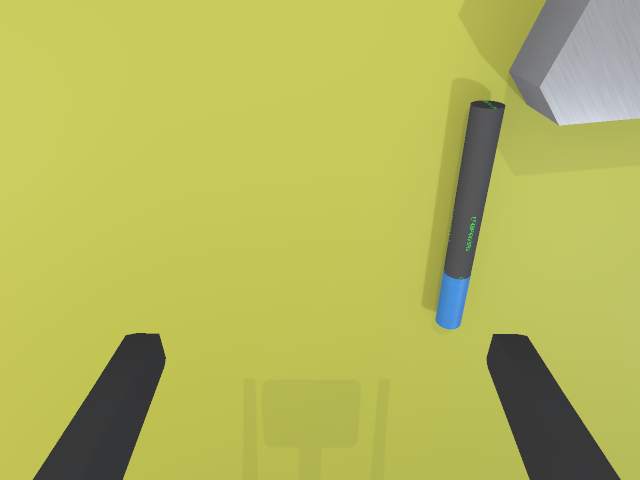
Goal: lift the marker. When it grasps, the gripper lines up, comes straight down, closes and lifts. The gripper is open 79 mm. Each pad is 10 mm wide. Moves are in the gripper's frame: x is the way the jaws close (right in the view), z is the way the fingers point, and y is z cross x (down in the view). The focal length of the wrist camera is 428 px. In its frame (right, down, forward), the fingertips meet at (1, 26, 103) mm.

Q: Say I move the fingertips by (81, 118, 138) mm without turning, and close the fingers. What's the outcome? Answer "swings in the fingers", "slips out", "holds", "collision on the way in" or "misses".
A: holds

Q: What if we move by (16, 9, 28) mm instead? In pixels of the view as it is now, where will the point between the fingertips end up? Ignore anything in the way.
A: (378, 301)

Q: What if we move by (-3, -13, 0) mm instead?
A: (311, 306)

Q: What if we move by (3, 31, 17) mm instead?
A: (336, 377)

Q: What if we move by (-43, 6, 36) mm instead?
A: (193, 278)

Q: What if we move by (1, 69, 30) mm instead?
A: (328, 416)

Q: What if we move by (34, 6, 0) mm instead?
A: (462, 362)

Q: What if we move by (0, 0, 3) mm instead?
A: (325, 337)
